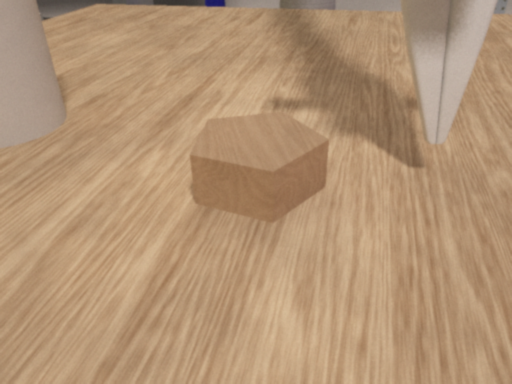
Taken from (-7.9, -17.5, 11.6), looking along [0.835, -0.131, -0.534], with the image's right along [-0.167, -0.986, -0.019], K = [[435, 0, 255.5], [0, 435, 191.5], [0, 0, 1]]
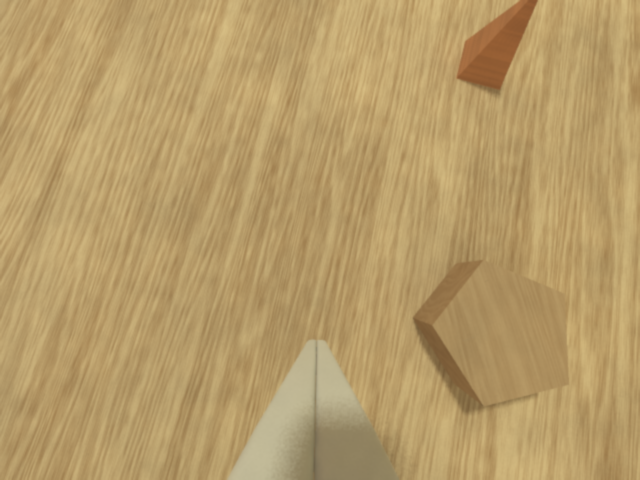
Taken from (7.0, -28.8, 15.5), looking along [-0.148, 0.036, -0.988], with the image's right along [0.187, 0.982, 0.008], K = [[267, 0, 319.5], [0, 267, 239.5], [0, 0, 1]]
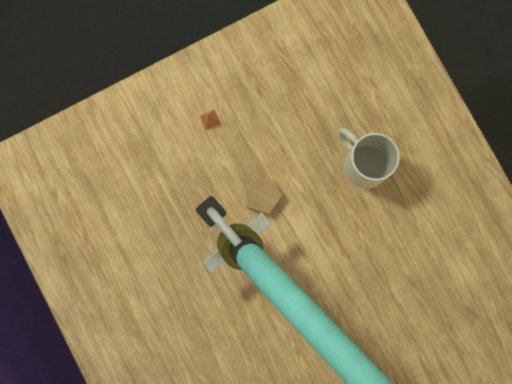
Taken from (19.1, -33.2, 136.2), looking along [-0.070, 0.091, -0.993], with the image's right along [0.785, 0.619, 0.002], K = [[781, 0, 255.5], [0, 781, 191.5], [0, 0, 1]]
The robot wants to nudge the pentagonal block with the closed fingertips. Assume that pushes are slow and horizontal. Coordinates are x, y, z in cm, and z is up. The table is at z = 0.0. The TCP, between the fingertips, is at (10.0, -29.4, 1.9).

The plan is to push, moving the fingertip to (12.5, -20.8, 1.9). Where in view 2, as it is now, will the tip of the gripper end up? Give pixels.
(501, 363)

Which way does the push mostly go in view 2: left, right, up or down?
right

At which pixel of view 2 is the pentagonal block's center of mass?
(488, 327)

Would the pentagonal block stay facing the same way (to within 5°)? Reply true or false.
false

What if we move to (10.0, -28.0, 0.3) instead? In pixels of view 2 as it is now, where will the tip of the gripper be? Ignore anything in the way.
(341, 332)
